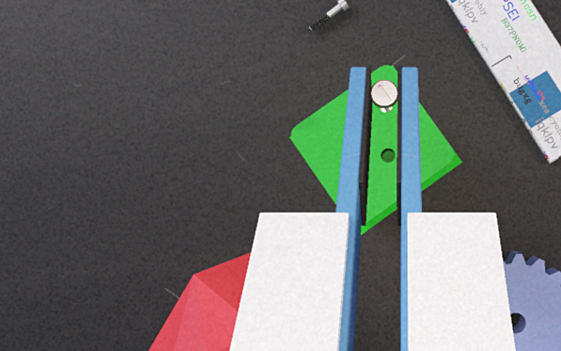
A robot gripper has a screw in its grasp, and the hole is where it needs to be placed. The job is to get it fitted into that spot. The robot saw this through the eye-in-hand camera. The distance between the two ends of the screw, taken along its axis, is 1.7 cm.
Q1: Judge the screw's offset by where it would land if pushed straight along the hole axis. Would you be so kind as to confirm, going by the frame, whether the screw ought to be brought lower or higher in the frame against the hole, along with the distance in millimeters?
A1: Lower, 10.7 mm
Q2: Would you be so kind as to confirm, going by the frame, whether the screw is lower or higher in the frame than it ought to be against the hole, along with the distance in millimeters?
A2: Higher, 10.7 mm
